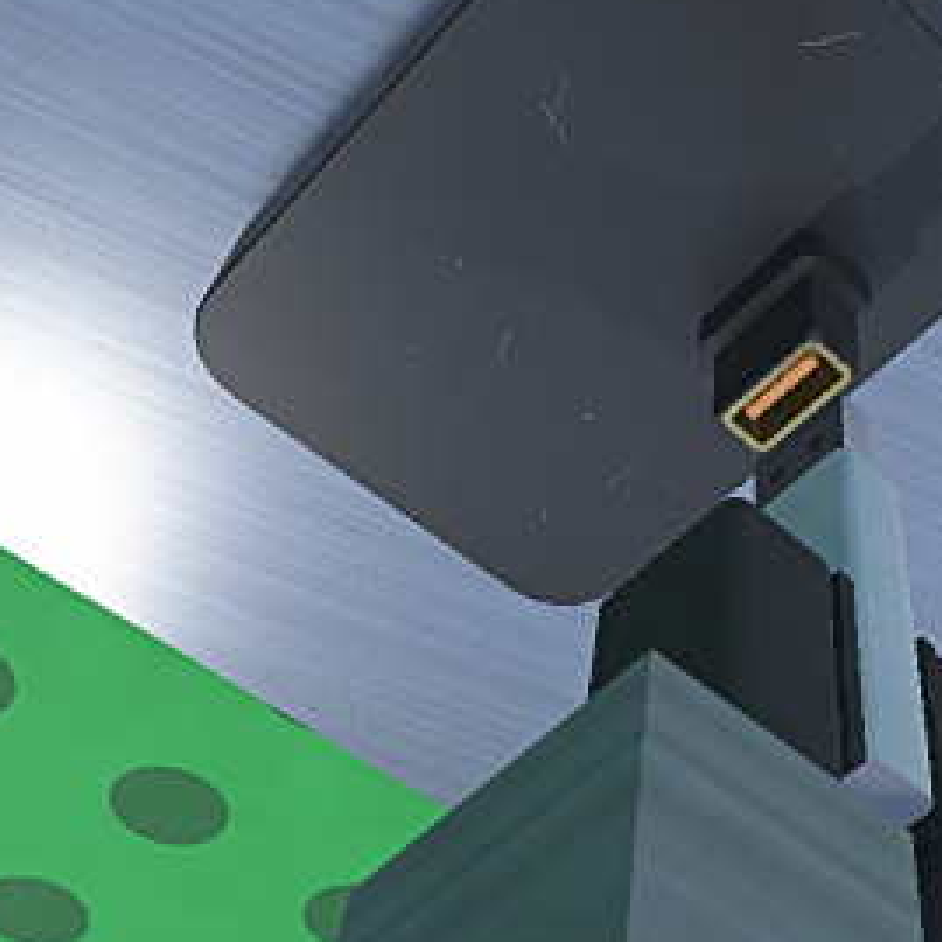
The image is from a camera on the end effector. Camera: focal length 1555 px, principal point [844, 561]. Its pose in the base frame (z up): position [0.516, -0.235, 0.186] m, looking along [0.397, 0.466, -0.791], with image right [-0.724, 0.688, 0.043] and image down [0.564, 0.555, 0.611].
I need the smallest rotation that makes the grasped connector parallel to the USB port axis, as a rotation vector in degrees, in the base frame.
[0, 0, 0]
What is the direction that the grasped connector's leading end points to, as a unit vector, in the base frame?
[0.00, 0.00, -1.00]
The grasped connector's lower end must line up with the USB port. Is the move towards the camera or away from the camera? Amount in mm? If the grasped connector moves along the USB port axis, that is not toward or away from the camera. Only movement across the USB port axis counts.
Away, 2.0 mm
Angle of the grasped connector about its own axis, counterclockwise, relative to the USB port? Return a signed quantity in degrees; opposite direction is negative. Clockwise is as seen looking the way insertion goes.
0
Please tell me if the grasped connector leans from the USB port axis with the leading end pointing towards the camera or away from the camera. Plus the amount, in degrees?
0°
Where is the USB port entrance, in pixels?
[786, 397]
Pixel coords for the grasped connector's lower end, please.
[811, 440]
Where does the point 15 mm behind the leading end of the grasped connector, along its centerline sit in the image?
[815, 530]
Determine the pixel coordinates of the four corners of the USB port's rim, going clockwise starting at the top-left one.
[729, 418], [812, 346], [845, 375], [762, 446]
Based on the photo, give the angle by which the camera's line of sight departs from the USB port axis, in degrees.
32°
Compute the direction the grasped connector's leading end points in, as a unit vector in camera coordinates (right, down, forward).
[-0.04, -0.61, 0.79]
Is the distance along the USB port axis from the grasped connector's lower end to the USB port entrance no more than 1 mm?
No
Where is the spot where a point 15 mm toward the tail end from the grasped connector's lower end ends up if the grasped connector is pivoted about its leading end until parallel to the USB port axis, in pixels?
[815, 530]
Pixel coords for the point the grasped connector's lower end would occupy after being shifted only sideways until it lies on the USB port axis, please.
[788, 458]
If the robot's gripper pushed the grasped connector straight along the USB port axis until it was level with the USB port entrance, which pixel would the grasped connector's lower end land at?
[808, 380]
